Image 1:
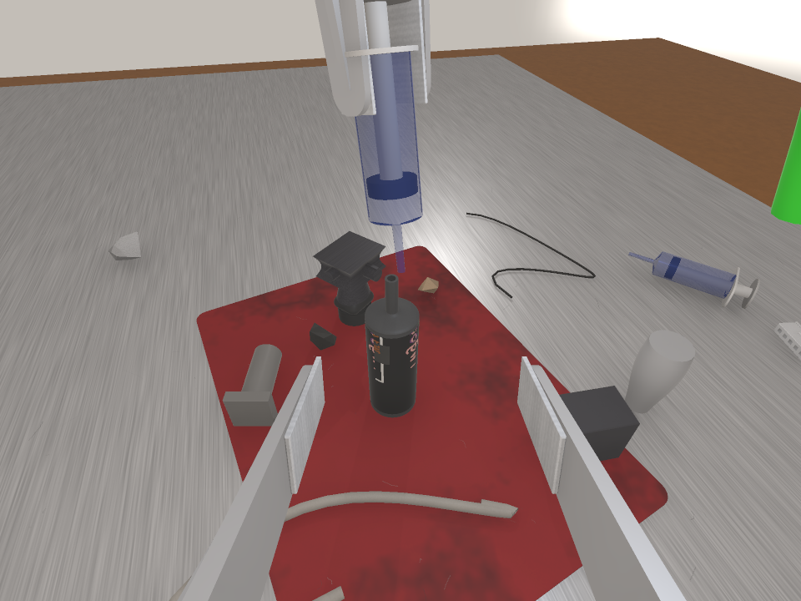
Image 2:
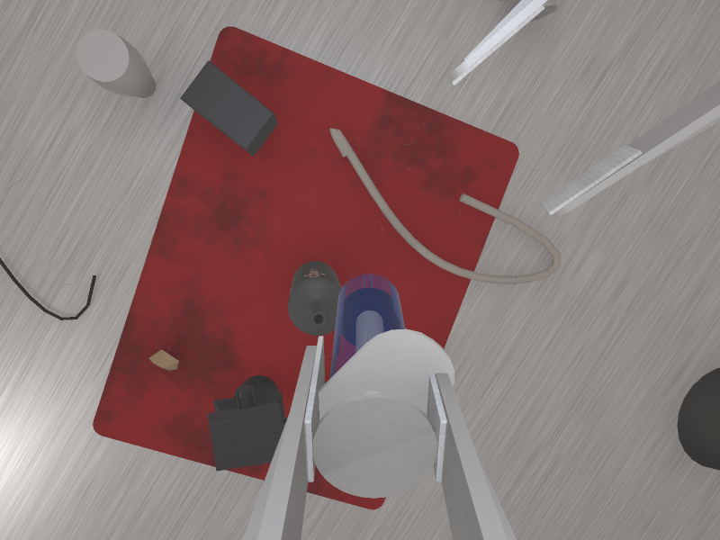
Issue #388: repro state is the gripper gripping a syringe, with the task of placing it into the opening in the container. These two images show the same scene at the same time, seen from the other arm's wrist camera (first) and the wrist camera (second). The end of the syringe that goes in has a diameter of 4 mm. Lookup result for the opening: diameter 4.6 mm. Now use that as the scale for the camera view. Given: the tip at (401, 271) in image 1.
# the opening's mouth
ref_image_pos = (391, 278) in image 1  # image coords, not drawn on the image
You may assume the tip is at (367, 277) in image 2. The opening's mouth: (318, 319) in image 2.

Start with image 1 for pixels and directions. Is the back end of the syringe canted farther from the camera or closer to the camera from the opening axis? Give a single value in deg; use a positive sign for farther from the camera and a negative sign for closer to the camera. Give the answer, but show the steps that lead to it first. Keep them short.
If it were straight, the syringe would be seen about 52° from end-on
It's seen about 65° from end-on
Its back end leans 65 - 52 = 13° farther from the camera, so its tip points closer to the camera
Final answer: 13
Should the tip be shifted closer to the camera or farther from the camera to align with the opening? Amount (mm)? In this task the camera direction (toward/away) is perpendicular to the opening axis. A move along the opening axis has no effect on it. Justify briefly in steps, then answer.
Image 1: tip at (401, 271), opening at (391, 278)
Image 2: tip at (367, 277), opening at (318, 319)
Let g be the gap along the axis, d the offset away from image 1's camera, and s the offset to the right in image 1
s ≈ 4.7 mm
In image 1 it looks 2.9 mm out along the axis: 0.77 g + 0.63 d - 0.01 s = 2.9
In image 2 it looks 21.4 mm across the axis (right is positive): -0.79 d - 0.61 s = 21.4
Solving: g = 29.0 mm, d = -30.7 mm
Final answer: Farther, 30.7 mm
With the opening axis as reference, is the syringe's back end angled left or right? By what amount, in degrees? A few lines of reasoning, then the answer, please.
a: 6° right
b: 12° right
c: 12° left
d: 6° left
Tip at (401, 271)
50 mm back along its center line: (388, 152)
If it were straight, that would be at (402, 161)
The difference has a component of 13.3 px left
At about 2.71 px/mm, that's 13.3 / 2.71 = 4.9 mm
Its back end leans asin(4.9 / 50) = 6° that way, so its tip points right
Final answer: d
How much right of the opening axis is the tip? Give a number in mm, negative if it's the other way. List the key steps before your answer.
Tip at (401, 271), opening at (391, 278)
Gap along the axis ≈ 28.8 mm
Pushed straight in, it lands at (401, 319)
Its miss has a component of 9.4 px right
Scale that way ≈ 2.0 px/mm
Offset = 9.4 / 2.0 = 4.7 mm
Final answer: 4.7
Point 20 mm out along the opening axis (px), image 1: (391, 247)
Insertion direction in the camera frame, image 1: [-0.02, 0.75, 0.66]
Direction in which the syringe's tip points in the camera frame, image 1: [0.09, 0.88, 0.47]
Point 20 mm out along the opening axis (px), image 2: (319, 330)
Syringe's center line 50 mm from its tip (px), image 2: (370, 336)
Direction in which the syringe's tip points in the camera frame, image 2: [0.00, -0.36, 0.93]
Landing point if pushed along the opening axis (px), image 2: (360, 267)
